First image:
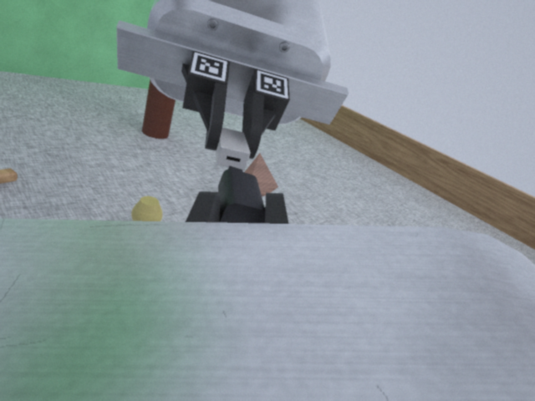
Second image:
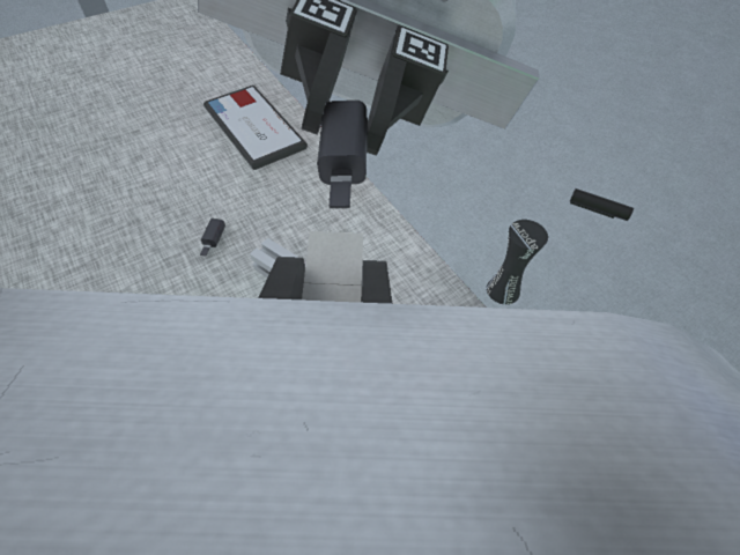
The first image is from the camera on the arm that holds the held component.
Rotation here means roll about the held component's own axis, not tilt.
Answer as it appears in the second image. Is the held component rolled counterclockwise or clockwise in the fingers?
counterclockwise

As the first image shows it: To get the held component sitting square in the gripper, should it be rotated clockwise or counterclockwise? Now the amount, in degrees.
counterclockwise, 20.3 degrees

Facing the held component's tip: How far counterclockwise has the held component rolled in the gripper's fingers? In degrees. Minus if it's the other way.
20.3

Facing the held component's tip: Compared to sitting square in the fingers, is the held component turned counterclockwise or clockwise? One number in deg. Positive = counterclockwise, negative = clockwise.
20.3

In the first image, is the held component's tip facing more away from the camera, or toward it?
away
